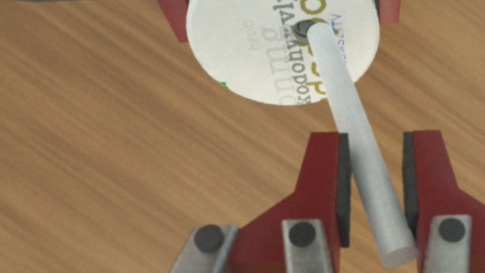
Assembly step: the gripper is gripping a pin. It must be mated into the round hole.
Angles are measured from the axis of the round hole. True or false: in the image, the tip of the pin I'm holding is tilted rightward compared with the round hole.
False
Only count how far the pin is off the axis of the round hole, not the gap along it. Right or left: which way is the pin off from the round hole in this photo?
It's off to the right.
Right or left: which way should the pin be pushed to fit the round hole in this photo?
It should be pushed to the left.
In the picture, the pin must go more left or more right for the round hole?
More left
